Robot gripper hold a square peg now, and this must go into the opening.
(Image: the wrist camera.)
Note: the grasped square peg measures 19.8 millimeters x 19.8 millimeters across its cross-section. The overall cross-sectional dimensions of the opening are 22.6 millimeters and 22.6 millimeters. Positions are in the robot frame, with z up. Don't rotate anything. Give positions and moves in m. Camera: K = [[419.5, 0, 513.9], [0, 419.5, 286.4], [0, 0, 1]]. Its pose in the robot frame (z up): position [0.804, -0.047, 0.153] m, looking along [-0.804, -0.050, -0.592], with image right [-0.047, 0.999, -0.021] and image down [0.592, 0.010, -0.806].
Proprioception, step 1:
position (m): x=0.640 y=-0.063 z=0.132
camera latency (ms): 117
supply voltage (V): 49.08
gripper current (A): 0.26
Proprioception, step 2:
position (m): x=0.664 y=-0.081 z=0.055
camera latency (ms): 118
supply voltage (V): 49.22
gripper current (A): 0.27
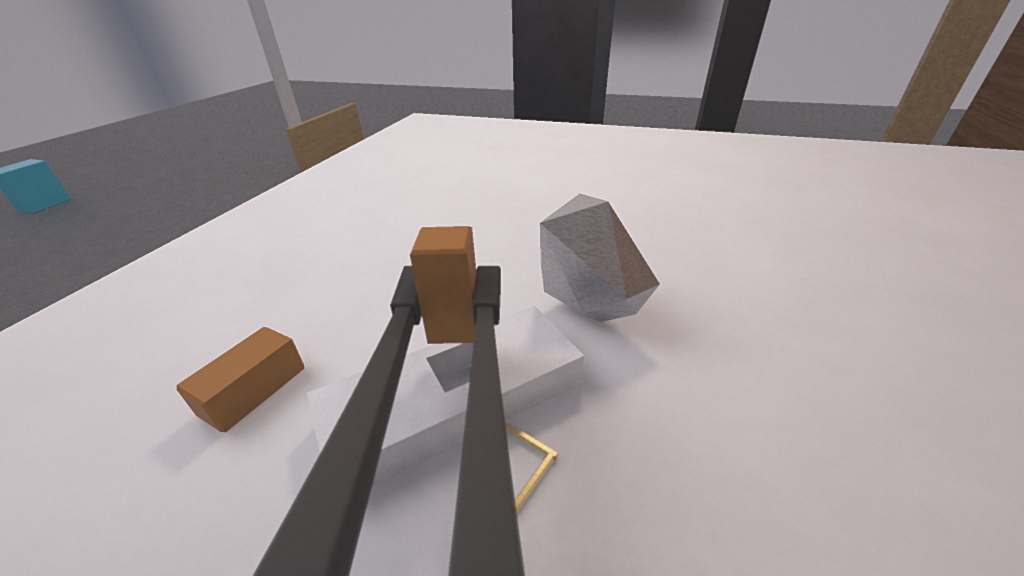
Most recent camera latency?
118 ms

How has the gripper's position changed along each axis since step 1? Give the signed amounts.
x=0.024 y=-0.018 z=-0.077

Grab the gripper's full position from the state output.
x=0.664 y=-0.081 z=0.055

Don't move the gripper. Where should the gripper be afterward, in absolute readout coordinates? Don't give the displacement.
x=0.664 y=-0.081 z=0.055

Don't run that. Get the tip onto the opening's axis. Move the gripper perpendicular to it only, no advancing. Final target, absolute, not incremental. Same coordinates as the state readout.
x=0.667 y=-0.081 z=0.055
